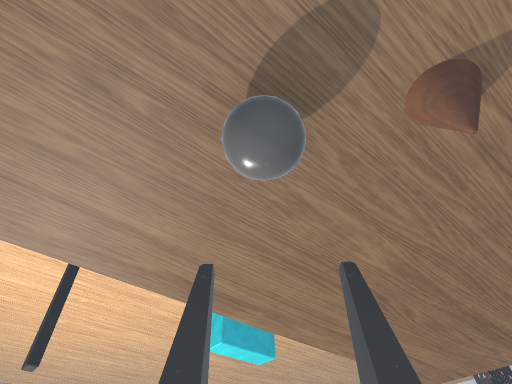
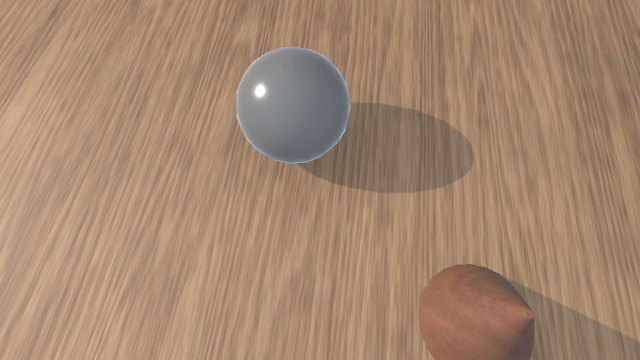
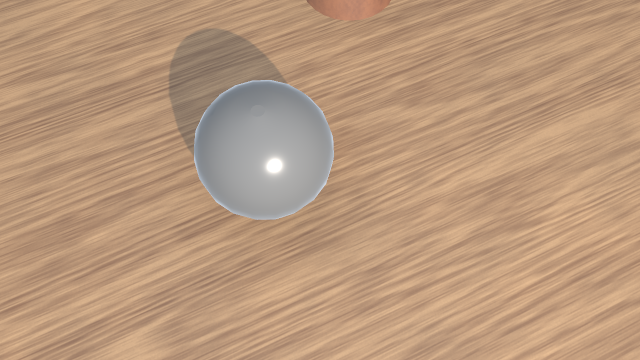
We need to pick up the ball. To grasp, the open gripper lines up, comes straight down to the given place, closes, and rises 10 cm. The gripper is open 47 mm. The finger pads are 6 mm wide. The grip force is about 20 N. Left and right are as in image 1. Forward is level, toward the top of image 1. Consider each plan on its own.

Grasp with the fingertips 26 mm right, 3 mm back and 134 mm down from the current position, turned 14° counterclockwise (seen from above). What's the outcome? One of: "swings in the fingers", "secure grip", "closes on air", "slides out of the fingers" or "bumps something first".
bumps something first

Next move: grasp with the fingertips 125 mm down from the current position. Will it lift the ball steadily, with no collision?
No
